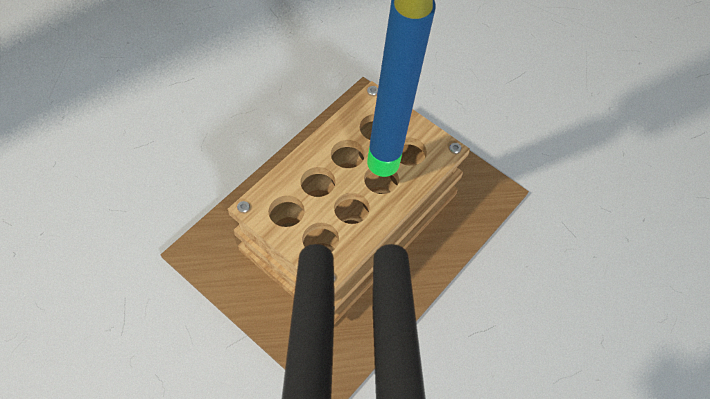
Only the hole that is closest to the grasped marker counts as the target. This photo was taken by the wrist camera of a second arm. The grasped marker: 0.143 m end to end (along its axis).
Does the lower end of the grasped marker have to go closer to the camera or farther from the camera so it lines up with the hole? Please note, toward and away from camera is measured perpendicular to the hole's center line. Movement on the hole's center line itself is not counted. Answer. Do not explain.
closer

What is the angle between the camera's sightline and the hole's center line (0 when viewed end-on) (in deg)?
32 degrees

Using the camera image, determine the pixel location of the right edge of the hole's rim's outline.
x=398, y=180

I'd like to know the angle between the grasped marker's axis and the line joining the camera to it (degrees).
32 degrees

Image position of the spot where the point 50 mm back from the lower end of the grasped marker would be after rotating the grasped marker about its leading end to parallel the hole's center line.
x=390, y=99

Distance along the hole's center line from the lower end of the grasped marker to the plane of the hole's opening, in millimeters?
12.2 mm

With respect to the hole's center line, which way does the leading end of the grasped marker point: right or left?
left

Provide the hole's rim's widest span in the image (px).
35 px

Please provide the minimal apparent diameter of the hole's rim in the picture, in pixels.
30 px

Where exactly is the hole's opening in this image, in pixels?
x=381, y=179

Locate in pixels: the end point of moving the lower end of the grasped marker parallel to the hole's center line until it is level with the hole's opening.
x=381, y=176

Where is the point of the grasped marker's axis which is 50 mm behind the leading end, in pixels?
x=394, y=101

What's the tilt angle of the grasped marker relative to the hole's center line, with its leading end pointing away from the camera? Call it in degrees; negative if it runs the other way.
1

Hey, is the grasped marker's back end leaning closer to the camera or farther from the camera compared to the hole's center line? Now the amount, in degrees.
closer, 1 degree

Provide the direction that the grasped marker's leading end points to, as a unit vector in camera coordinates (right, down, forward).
[-0.06, 0.48, 0.88]

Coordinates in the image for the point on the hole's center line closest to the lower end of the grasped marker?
x=383, y=165

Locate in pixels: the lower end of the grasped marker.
x=383, y=163

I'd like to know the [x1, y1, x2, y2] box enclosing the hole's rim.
[364, 164, 398, 194]
